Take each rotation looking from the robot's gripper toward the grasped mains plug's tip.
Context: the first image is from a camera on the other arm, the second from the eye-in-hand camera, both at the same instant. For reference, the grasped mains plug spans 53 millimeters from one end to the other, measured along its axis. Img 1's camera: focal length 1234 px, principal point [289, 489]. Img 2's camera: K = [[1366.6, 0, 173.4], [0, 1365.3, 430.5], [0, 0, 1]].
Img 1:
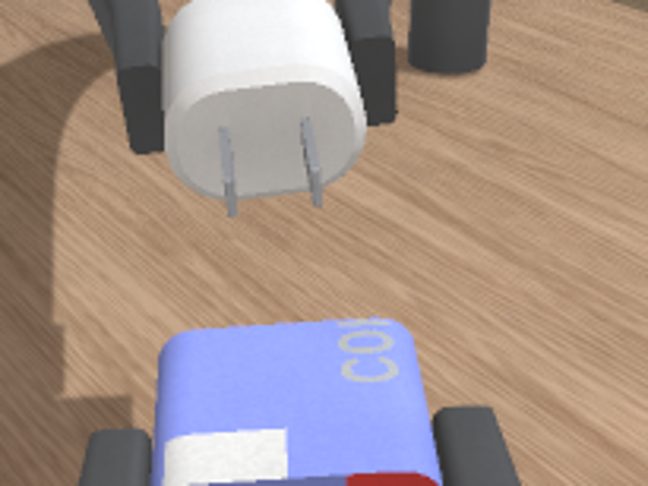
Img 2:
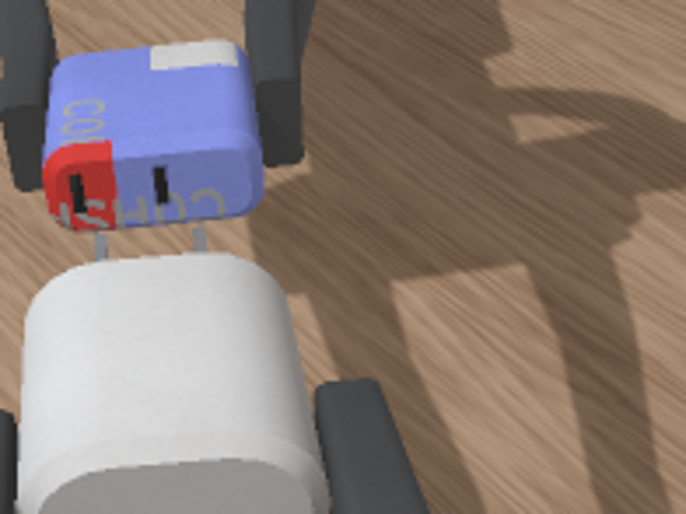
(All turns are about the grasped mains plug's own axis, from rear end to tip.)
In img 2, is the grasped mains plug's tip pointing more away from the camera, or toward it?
away

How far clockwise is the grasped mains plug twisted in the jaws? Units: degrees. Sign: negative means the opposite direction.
0
